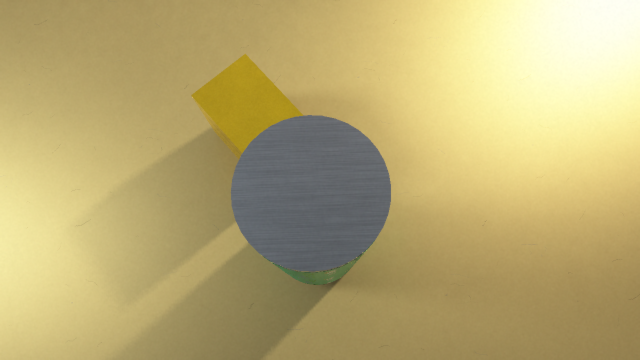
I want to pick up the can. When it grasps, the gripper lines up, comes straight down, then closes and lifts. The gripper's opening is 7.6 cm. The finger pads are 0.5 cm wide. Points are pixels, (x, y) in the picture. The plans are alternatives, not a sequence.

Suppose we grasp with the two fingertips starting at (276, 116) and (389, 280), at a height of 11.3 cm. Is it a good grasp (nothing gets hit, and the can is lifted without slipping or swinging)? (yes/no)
yes

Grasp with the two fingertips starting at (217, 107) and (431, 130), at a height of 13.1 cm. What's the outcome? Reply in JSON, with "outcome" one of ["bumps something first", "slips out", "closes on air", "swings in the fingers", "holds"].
{"outcome": "slips out"}

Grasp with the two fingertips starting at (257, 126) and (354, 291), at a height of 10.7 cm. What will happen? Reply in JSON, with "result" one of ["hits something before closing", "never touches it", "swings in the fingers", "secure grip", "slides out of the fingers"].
{"result": "secure grip"}

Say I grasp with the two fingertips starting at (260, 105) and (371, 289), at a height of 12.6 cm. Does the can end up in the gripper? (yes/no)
yes

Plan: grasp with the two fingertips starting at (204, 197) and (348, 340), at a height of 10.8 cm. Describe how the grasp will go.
A finger catches its edge, and pushes it aside.

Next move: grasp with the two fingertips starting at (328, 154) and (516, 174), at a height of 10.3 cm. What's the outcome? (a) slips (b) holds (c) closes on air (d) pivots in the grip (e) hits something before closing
e

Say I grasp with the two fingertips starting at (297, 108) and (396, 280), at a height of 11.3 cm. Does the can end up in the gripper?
Yes

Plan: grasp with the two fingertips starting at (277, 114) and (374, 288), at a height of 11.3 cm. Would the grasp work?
Yes

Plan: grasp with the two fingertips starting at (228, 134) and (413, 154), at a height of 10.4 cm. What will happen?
It slips out as the fingers close.

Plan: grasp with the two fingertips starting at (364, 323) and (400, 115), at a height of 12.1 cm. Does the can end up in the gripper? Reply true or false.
false
